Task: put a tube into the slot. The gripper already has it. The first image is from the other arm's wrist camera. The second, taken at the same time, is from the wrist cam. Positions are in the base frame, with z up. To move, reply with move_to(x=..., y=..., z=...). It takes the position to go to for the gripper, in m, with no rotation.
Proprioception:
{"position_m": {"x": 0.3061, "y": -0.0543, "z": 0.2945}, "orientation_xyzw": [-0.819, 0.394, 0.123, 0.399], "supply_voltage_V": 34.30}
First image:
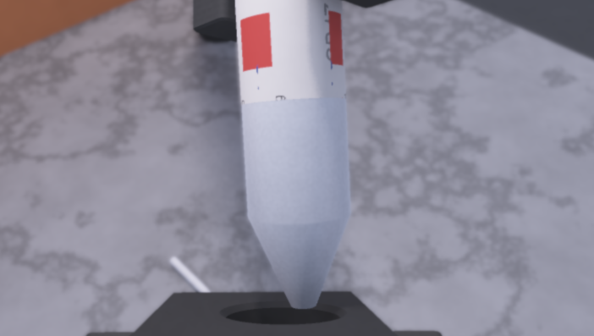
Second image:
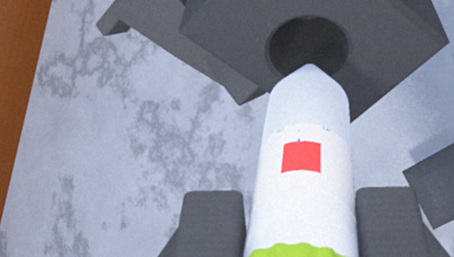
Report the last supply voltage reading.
34.30 V
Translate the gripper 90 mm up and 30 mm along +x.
move_to(x=0.3361, y=-0.0543, z=0.3845)
